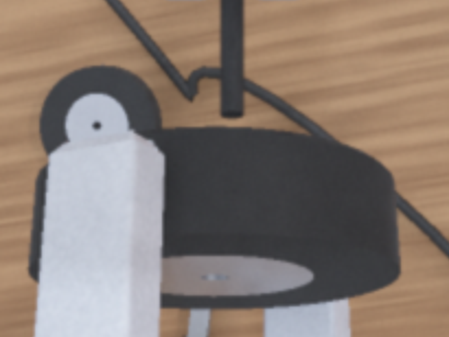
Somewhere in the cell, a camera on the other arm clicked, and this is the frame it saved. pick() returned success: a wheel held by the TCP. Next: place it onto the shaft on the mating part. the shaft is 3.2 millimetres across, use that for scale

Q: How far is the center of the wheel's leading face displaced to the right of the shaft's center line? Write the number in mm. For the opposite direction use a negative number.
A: -2.1
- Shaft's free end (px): (232, 115)
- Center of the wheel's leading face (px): (215, 183)
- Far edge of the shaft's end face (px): (232, 119)
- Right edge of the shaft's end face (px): (244, 115)
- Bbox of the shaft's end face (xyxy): [220, 110, 244, 119]
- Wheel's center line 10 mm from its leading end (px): (215, 263)
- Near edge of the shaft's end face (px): (232, 110)
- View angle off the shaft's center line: 70°
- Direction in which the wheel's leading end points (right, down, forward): [0.00, -0.90, 0.44]

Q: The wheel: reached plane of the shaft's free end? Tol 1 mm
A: No
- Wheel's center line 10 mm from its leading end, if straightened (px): (215, 263)
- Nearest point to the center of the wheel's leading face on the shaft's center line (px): (232, 187)
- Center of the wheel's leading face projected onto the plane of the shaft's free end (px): (216, 110)
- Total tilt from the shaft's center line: 0°
